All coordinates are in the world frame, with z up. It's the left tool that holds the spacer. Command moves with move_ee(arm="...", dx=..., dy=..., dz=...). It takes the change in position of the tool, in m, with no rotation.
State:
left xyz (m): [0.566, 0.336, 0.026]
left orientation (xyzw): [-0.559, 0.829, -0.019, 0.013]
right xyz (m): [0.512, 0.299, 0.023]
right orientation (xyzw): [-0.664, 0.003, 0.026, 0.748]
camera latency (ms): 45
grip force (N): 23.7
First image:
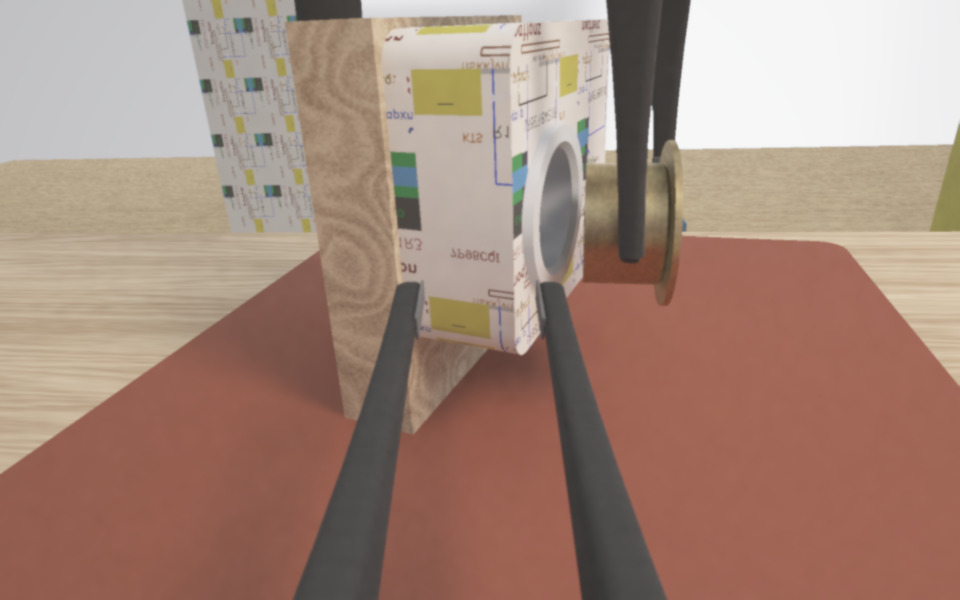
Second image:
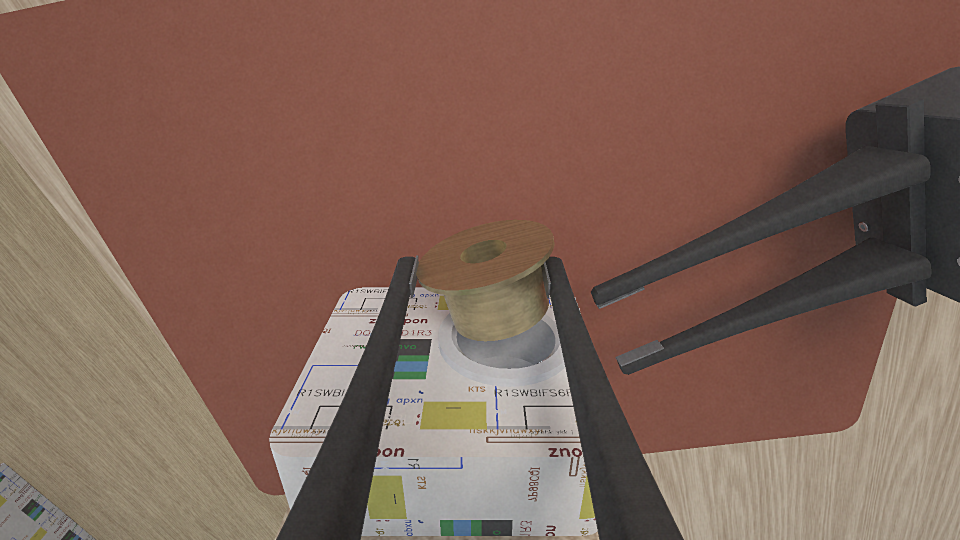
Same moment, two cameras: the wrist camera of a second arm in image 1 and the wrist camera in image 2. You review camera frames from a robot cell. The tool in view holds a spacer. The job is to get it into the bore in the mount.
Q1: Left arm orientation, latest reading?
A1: [-0.559, 0.829, -0.019, 0.013]
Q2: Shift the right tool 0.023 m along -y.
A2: move_ee(arm="right", dx=0.000, dy=-0.023, dz=0.000)
